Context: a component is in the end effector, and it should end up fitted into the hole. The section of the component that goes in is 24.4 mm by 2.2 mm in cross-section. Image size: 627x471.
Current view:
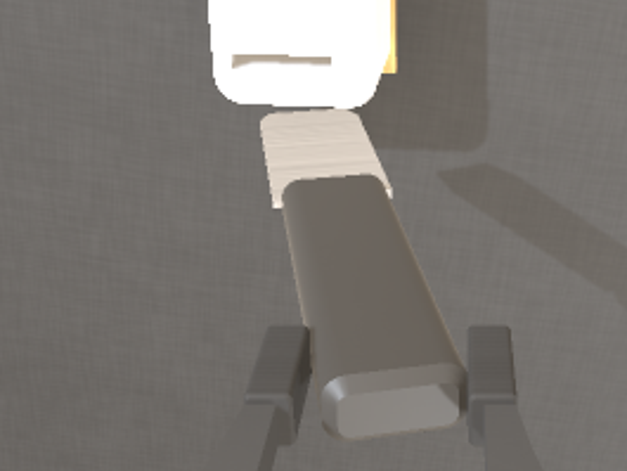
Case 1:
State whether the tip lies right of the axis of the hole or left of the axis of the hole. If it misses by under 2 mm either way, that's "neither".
right
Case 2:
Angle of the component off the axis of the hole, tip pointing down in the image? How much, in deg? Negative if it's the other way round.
0
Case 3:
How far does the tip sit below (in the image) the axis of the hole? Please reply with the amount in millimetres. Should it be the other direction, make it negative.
+10
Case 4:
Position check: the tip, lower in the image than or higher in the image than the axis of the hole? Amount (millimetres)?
10 mm lower
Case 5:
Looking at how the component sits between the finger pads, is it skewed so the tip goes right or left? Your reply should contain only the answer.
left
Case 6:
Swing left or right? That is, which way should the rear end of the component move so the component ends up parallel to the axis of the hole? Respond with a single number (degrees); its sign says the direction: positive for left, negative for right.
+15
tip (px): (306, 112)
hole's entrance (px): (281, 62)
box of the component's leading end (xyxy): [268, 108, 344, 117]
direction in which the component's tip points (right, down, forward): [-0.22, -0.45, 0.87]
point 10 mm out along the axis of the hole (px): (273, 73)
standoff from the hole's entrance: 11 mm
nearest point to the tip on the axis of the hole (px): (273, 73)
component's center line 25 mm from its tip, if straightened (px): (288, 145)
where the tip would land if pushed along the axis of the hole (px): (313, 100)
